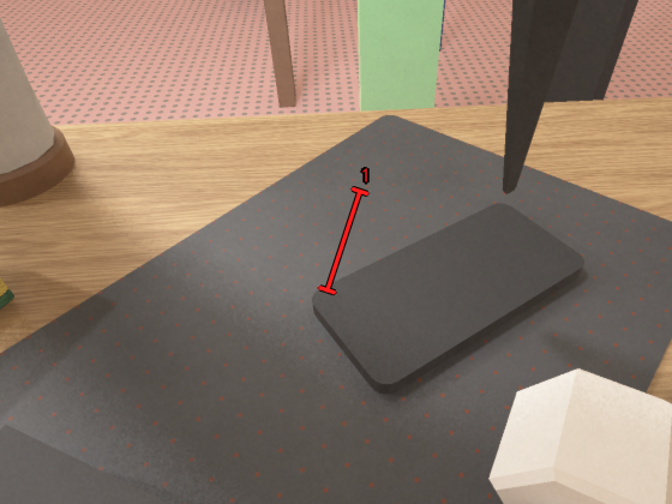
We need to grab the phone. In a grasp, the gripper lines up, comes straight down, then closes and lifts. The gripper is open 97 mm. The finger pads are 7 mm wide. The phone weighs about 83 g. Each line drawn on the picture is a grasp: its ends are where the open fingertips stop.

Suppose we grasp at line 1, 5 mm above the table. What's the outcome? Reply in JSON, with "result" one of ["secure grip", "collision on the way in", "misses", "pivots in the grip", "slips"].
{"result": "collision on the way in"}
